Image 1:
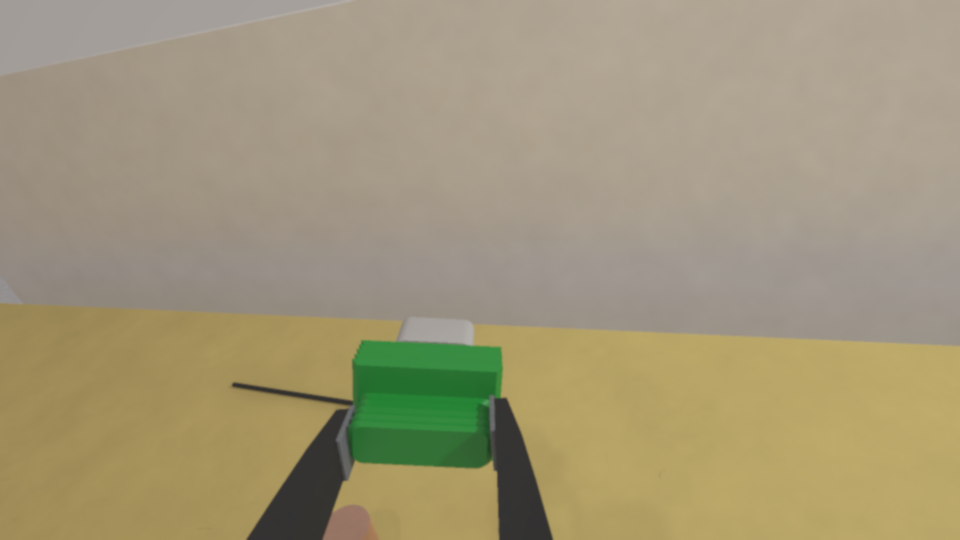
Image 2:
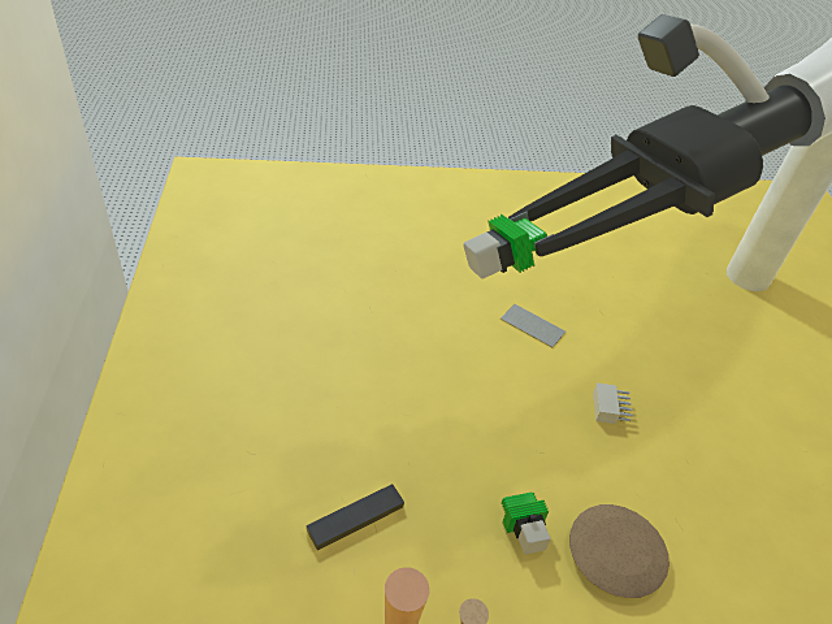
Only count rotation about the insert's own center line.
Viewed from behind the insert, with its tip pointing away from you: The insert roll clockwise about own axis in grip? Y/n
yes

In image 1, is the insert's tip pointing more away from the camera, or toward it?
away

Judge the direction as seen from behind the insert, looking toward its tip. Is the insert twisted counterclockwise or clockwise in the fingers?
clockwise

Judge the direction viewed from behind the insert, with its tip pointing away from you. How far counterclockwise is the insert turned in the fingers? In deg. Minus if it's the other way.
-8
